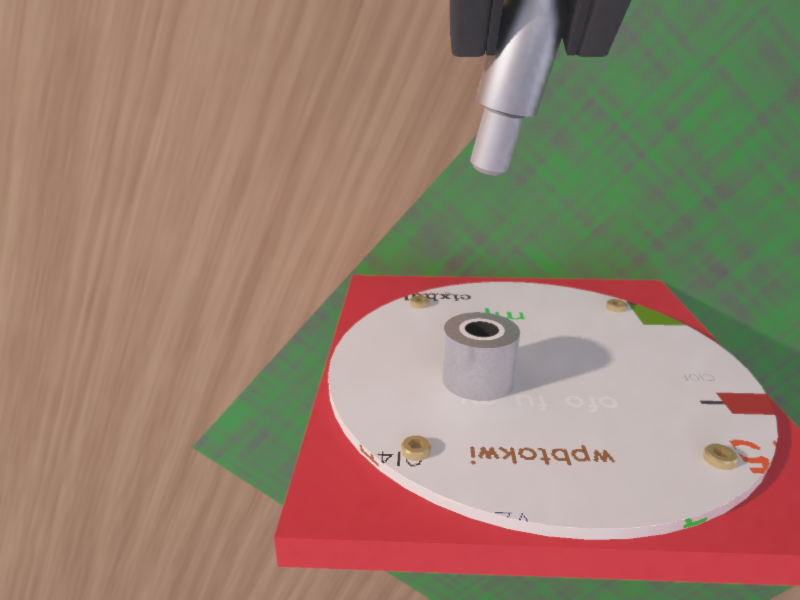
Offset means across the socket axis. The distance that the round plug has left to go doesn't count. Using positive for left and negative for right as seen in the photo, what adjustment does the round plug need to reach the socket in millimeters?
-1.3 mm

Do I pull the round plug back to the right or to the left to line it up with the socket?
right

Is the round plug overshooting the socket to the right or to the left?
left

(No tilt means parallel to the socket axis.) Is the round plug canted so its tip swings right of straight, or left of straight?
Left

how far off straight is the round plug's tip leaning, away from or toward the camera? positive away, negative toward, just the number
+5.6°

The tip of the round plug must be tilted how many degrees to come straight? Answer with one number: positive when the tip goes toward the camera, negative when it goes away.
+5.6°
